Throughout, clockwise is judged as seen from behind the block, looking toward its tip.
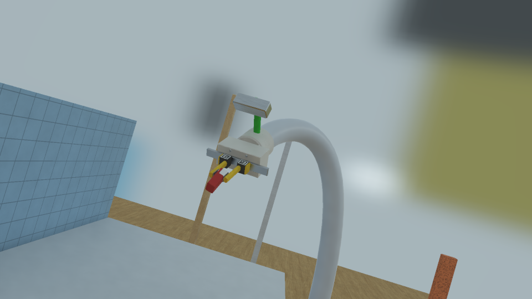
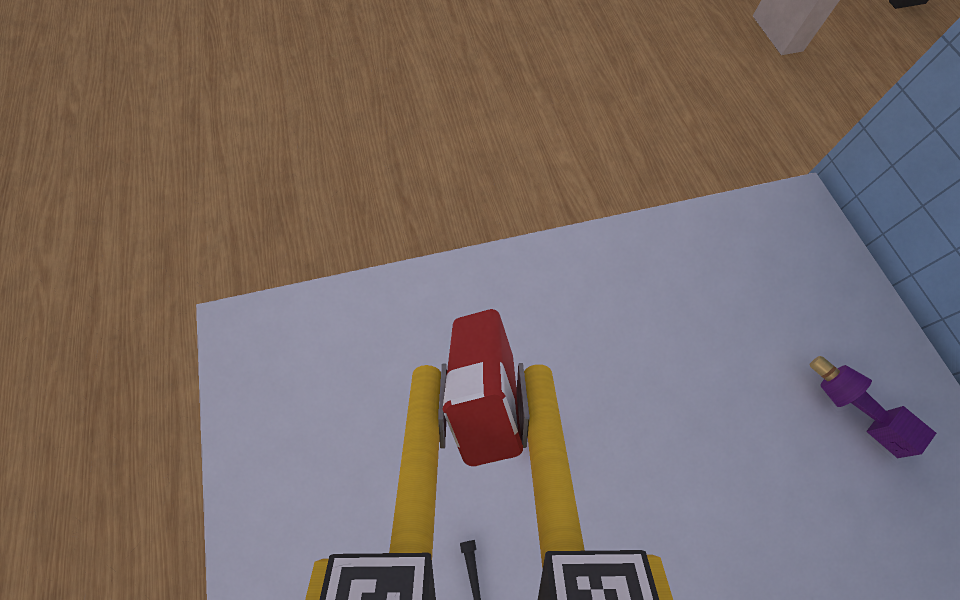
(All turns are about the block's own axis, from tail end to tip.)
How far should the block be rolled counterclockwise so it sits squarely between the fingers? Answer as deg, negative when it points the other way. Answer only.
-17
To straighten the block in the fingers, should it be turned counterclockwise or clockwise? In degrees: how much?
Clockwise, 17°
